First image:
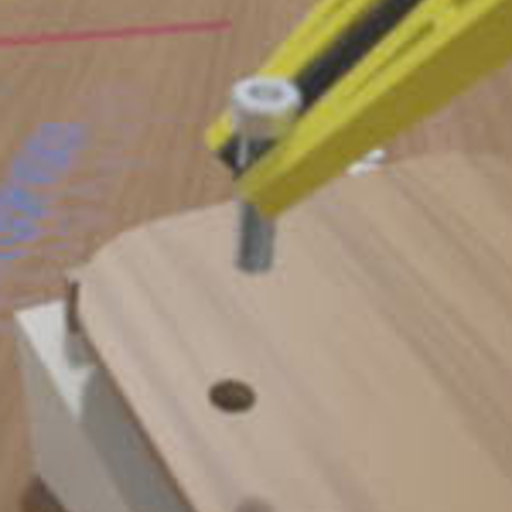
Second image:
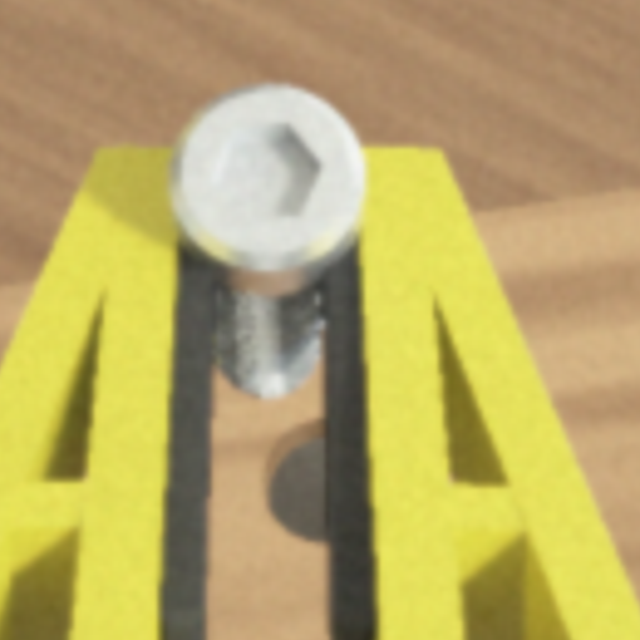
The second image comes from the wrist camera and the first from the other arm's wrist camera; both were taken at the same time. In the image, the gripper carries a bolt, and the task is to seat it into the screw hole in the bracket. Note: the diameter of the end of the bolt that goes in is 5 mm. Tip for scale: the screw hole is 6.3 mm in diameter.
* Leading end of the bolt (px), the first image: (252, 264)
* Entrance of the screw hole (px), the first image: (232, 396)
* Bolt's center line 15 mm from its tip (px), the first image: (261, 154)
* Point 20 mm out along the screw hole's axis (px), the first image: (246, 277)
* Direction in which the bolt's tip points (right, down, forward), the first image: [-0.01, 0.79, 0.61]
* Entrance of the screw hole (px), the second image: (324, 480)
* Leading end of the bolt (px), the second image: (266, 347)
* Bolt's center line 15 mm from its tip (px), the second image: (266, 236)
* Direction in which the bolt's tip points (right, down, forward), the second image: [0.02, 0.50, 0.86]
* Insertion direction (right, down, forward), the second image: [0.10, 0.50, 0.86]
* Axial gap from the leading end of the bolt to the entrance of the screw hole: 23 mm
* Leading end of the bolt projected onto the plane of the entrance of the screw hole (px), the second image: (305, 482)
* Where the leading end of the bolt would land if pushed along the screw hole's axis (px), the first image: (235, 401)
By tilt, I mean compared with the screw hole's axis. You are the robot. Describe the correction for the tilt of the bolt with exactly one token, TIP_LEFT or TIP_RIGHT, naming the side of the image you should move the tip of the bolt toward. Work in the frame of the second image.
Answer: TIP_RIGHT
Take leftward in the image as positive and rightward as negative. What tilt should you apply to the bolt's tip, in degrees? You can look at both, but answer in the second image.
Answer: -5°
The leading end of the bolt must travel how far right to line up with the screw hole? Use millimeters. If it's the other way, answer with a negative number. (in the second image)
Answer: 1
